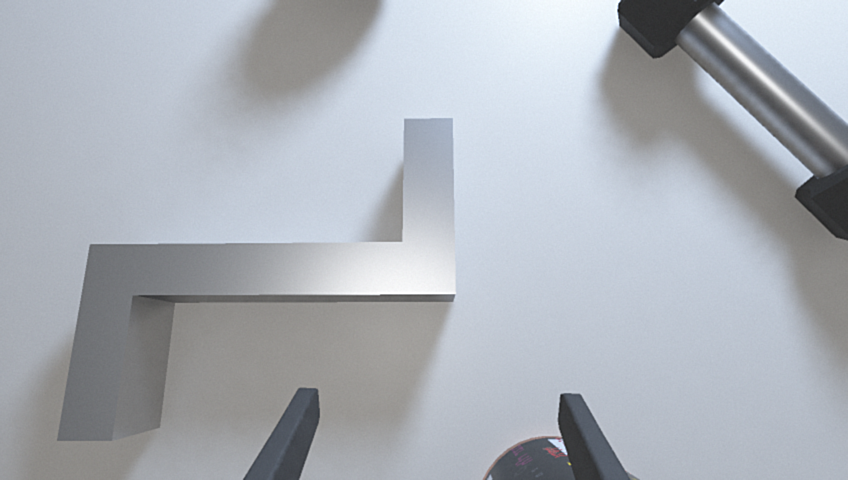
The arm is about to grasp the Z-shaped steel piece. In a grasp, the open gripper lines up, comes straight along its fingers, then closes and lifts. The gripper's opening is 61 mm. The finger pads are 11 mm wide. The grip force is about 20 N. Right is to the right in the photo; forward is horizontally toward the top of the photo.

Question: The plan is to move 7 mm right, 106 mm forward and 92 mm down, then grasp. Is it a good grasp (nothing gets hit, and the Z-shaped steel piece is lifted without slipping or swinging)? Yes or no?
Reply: No
